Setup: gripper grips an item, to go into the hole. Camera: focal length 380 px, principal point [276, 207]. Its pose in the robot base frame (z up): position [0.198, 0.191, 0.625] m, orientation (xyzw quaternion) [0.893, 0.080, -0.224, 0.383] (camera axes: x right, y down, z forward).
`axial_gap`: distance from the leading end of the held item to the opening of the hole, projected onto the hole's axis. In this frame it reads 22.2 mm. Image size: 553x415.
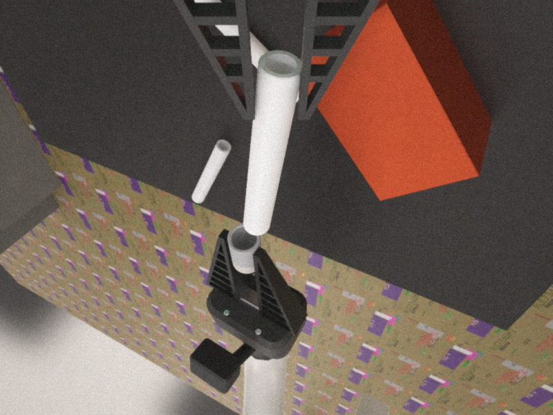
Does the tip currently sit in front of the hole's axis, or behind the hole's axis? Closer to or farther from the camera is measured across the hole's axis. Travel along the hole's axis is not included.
In front
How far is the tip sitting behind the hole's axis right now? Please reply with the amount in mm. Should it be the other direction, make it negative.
-4
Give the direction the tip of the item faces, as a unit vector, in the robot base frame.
[-0.22, -0.97, -0.10]
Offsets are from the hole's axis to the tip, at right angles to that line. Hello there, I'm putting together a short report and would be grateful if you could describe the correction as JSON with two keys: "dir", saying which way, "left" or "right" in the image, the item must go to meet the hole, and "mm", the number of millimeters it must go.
{"dir": "left", "mm": 9}
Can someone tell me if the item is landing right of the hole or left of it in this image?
It's landing right of it.
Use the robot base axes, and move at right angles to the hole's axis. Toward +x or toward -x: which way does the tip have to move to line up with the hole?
-x
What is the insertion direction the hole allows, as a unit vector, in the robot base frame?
[-0.12, -0.98, -0.16]
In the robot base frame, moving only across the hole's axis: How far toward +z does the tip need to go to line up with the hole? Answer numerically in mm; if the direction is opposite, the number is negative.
2
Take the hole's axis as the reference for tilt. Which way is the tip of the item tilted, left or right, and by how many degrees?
Left, 7 degrees
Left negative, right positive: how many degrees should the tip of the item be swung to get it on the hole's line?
7°
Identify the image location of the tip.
[256, 223]
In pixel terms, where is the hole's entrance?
[244, 237]
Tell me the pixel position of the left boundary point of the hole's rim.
[231, 238]
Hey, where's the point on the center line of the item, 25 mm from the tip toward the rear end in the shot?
[260, 201]
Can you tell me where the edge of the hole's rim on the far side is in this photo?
[242, 226]
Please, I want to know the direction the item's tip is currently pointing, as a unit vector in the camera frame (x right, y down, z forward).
[-0.12, 0.53, 0.84]
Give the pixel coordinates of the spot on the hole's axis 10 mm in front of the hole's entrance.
[243, 230]
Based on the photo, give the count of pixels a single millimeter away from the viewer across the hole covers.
1.3
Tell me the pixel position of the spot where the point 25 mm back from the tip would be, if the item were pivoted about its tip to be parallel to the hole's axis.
[254, 201]
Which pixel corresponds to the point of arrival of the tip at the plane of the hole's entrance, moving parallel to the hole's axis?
[258, 240]
